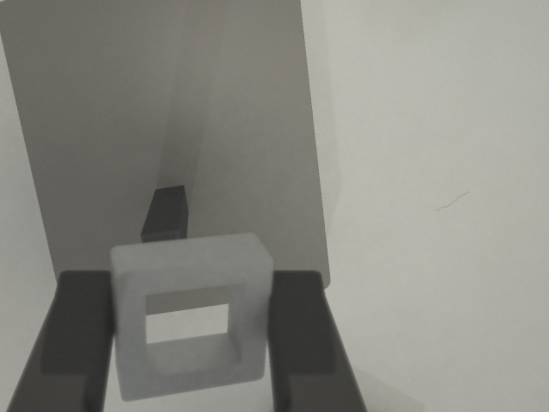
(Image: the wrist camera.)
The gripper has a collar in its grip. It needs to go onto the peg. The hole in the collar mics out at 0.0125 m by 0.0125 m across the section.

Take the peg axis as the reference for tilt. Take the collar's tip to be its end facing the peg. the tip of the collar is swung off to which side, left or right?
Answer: left
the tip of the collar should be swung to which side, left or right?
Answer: right
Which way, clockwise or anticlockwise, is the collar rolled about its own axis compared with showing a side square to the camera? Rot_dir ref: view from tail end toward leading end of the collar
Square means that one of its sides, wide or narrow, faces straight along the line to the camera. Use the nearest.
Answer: Clockwise
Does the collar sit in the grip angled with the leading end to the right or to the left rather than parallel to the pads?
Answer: Left
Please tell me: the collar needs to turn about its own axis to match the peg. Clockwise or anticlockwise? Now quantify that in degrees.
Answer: Anticlockwise, 9°
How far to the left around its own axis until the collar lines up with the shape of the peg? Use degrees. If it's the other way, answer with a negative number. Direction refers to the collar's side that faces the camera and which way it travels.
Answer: 9
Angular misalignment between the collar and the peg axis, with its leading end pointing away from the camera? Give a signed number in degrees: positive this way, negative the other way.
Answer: -9
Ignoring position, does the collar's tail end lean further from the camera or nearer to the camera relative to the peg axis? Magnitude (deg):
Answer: Further, 9°
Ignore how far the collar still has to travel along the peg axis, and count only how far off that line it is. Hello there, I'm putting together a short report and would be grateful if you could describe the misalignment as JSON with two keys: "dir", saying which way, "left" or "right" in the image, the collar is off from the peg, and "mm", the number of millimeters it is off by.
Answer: {"dir": "right", "mm": 4.3}
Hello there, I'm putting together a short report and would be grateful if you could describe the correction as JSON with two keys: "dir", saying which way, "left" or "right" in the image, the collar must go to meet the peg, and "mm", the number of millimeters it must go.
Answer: {"dir": "left", "mm": 4.3}
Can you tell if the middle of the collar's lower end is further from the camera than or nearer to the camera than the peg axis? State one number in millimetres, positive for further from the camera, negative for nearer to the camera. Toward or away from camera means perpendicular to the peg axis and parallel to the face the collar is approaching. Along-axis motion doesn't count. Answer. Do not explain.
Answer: -2.1
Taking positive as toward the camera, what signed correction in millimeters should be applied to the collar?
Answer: -2.1 mm
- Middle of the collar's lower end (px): (184, 300)
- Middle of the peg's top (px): (162, 251)
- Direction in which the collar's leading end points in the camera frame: [-0.25, -0.39, 0.89]
